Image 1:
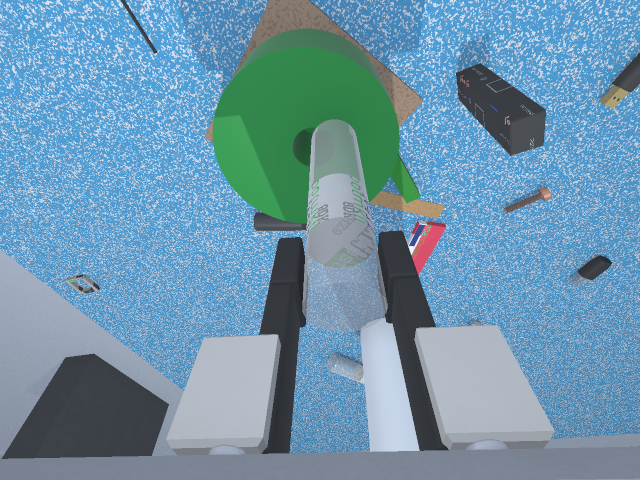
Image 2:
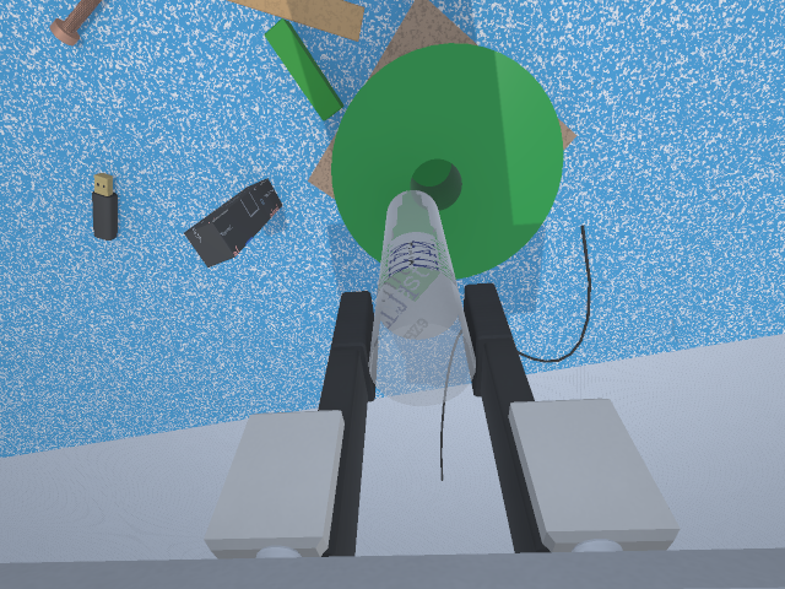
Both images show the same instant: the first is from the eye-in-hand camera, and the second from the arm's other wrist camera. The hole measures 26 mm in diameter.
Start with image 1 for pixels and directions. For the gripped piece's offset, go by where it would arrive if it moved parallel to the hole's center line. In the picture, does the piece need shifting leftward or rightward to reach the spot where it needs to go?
It needs shifting leftward.
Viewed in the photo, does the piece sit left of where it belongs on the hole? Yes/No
No
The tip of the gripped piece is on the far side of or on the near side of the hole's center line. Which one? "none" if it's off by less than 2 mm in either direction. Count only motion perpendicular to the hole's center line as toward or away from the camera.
near side
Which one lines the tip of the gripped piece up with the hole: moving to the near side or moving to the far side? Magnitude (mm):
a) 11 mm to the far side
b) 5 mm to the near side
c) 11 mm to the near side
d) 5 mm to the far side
a
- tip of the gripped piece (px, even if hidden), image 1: [333, 140]
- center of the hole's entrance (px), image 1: [313, 148]
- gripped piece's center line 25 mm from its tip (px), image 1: [335, 163]
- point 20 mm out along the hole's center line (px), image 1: [313, 164]
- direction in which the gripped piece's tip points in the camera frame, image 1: [0.00, -0.68, 0.74]
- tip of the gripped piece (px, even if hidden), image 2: [412, 215]
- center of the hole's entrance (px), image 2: [436, 185]
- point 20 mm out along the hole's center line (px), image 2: [439, 197]
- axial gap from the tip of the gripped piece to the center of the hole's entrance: 13 mm
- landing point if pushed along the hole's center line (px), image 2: [412, 207]
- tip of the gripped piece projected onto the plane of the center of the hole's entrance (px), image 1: [333, 130]
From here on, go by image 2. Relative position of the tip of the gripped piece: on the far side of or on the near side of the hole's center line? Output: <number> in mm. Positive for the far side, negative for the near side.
8
